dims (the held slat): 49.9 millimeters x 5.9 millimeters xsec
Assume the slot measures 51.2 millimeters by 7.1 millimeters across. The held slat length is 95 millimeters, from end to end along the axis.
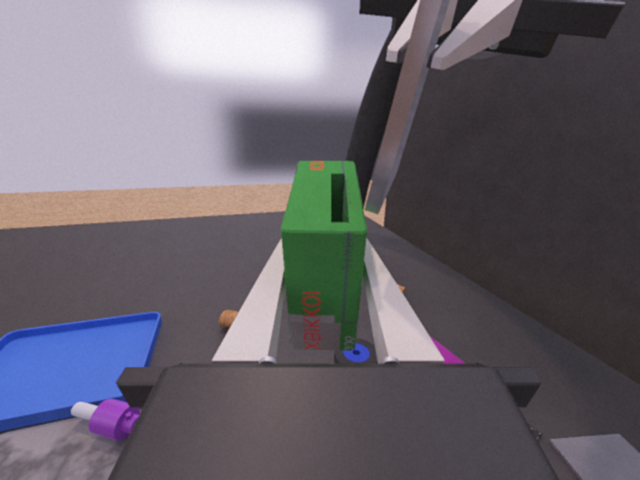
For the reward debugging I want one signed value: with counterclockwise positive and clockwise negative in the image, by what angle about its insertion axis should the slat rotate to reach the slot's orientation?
19°

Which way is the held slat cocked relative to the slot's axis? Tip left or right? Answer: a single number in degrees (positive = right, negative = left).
-8

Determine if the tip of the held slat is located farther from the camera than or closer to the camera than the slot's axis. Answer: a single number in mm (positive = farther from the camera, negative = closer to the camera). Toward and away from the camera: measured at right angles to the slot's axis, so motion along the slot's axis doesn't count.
4.4

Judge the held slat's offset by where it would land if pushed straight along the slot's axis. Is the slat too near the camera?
No

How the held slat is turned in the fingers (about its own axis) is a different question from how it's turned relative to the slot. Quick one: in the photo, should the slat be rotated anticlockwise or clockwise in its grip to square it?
It should be rotated clockwise in its grip.

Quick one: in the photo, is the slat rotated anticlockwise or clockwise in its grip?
It's rotated anticlockwise in its grip.

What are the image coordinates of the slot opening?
(338, 194)

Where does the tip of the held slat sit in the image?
(382, 189)

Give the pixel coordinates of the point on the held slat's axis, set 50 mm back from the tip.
(417, 69)

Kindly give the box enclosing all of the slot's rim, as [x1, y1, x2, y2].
[331, 173, 349, 222]

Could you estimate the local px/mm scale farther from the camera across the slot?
1.0

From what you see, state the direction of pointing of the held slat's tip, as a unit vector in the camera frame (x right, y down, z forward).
[-0.15, 0.82, 0.56]

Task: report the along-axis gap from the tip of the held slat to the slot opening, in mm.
1.5 mm

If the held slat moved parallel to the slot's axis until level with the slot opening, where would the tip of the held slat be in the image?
(382, 192)

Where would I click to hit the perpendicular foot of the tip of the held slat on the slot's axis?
(338, 191)
